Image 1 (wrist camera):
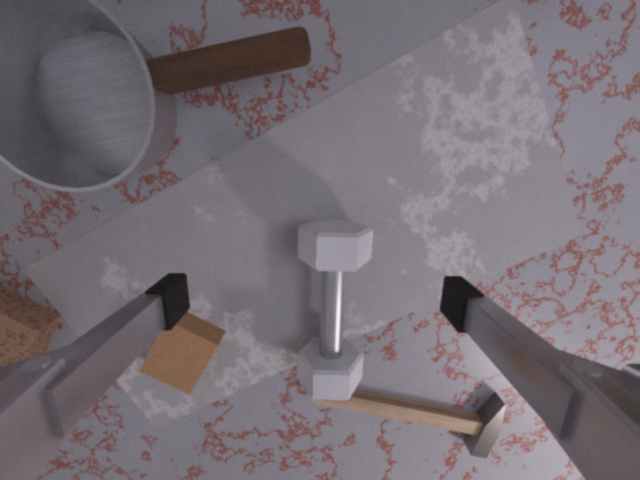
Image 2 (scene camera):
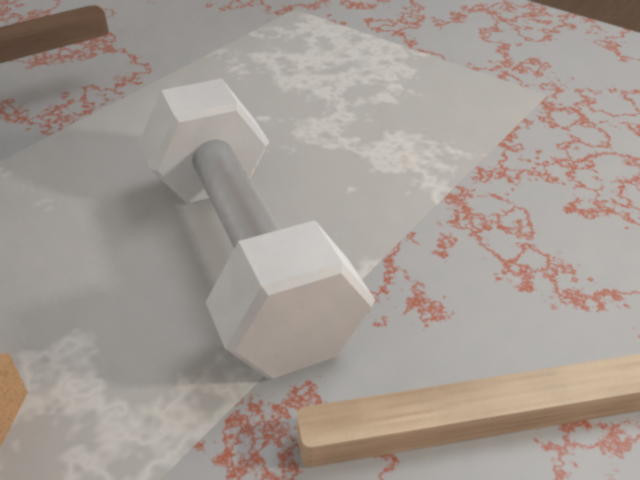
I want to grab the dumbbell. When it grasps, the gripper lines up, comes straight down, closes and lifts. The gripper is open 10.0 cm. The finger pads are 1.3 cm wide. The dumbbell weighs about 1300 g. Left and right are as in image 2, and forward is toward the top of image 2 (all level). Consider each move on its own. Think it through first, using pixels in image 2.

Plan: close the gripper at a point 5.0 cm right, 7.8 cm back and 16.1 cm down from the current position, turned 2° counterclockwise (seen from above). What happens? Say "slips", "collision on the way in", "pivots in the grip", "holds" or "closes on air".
Open fingertips: [139, 249] and [323, 195]
Their height above the table: 2.5 cm
Way in: clear.
The fingers overlap it by 1.7 cm from their tips.
Width at the pads: 2.4 cm
Once gripped, the pads press on it head-on.
Weight: about 1300 g
Center of mass: [241, 211], 0.0 cm horizontally from the middle of where it's gripped
The pads can hold that.
Answer: holds

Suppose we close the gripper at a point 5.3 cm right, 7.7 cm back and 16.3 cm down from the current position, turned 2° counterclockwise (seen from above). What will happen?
Open fingertips: [148, 251] and [330, 196]
Their height above the table: 2.3 cm
Way in: clear.
The fingers overlap it by 1.9 cm from their tips.
Width at the pads: 2.4 cm
Once gripped, the pads press on it head-on.
Weight: about 1300 g
Center of mass: [241, 211], 0.1 cm horizontally from the middle of where it's gripped
The pads can hold that.
Answer: It's held firmly, and lifts cleanly.
